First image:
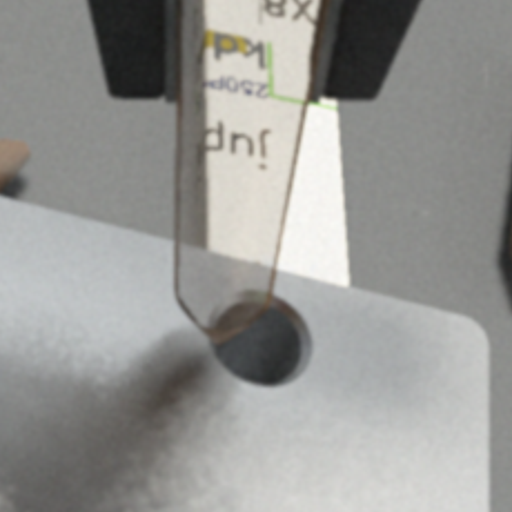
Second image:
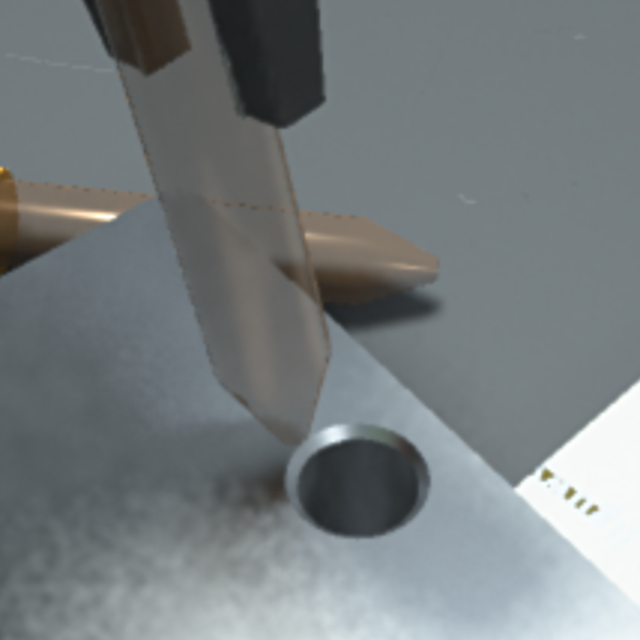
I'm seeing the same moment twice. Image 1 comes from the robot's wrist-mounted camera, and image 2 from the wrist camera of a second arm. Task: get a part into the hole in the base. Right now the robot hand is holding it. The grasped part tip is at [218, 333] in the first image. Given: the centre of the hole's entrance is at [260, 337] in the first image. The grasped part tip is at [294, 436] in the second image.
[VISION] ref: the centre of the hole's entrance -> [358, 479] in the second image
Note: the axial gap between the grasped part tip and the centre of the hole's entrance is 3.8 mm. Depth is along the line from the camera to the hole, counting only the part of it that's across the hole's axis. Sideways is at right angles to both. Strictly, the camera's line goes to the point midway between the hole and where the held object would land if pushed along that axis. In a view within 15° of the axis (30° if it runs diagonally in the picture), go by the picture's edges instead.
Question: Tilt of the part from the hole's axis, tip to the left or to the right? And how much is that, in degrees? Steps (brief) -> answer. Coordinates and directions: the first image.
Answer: Tip at [218, 333]
50 mm back along its center line: [244, 84]
If it were straight, that would be at [352, 87]
The difference has a component of 94.6 px to the left
At about 9.48 px/mm, that's 94.6 / 9.48 = 10.0 mm
Its tail end leans asin(10.0 / 50) = 12° that way, so its tip points to the right
Answer: 12 degrees right
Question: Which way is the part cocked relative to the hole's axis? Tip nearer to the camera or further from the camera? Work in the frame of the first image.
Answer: further
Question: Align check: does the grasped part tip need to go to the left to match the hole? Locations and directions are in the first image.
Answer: no
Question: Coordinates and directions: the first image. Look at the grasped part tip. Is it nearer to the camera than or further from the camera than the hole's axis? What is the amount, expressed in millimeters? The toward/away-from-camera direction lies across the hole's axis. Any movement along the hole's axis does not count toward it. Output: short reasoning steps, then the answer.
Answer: The first image: tip at [218, 333], hole at [260, 337]
The second image: tip at [294, 436], hole at [358, 479]
Let g be the gap along the axis, d the offset away from the first image's camera, and s the offset to the right in the first image
s ≈ -6.1 mm
In the first image it looks -3.0 mm out along the axis: 0.6 g + 0.8 d + 0.03 s = -3.0
In the second image it looks -8.0 mm across the axis (right is positive): 0.95 d + 0.32 s = -8.0
Solving: g = 3.8 mm, d = -6.4 mm
Answer: 6.4 mm nearer
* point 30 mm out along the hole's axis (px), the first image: [334, 220]
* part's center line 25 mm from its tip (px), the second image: [249, 274]
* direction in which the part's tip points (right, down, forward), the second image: [0.17, 0.66, 0.73]
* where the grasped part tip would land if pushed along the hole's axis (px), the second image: [295, 455]
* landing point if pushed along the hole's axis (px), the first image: [211, 346]
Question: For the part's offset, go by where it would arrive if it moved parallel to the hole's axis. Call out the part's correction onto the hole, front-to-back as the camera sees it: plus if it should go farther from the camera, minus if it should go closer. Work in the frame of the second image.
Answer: -4.0 mm
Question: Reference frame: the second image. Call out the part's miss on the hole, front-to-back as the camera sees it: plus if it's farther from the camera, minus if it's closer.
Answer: +4.0 mm
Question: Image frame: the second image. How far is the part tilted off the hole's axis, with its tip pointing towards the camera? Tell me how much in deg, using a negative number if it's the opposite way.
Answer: 9
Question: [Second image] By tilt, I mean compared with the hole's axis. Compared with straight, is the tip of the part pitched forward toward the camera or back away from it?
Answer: The tip is pitched forward toward the camera.
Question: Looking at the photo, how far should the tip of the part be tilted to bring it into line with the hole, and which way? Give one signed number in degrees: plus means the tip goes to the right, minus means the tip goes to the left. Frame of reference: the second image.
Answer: -10°
